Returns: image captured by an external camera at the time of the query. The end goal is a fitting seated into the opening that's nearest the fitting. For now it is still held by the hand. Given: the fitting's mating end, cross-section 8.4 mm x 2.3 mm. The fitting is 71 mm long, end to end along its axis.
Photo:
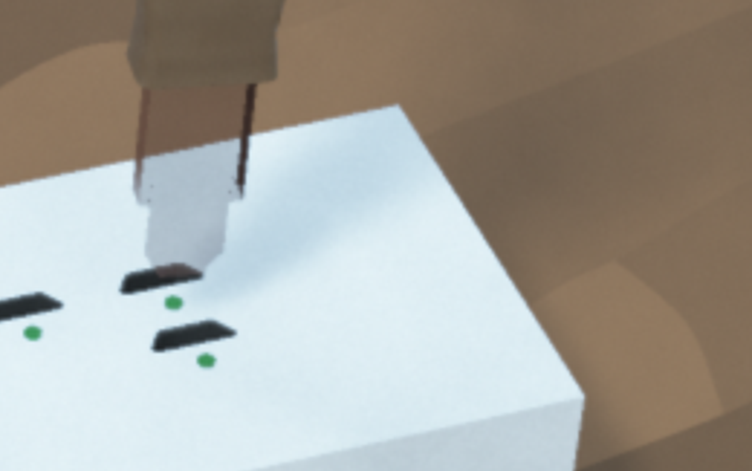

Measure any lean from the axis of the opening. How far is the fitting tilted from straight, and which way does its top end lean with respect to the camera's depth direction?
5 degrees, top end away from the camera
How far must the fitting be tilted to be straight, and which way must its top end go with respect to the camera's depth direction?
5 degrees, top end toward the camera
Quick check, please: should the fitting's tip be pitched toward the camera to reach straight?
No
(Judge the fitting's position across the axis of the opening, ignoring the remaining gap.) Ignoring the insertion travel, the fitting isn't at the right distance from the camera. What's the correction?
Bring it closer to the camera.
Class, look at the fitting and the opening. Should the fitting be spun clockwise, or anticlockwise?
anticlockwise
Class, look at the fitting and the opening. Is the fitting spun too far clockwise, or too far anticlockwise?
clockwise
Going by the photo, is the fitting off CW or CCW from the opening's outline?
It's off 9° CW.
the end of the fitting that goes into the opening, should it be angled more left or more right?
right
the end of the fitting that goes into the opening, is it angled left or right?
left
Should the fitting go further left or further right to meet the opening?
right
